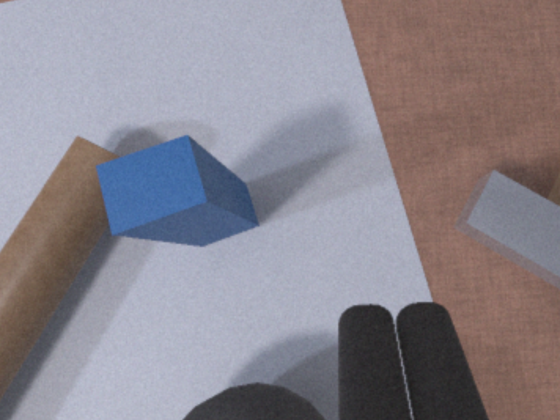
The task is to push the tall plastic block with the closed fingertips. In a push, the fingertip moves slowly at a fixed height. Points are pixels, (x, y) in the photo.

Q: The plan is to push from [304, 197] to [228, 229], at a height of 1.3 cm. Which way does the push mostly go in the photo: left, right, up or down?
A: left

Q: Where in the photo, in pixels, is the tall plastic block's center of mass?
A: [196, 202]

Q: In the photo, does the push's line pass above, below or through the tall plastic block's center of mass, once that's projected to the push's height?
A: Below it

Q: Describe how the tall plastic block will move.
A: It slides, and turns clockwise by about 60° (seen from above).
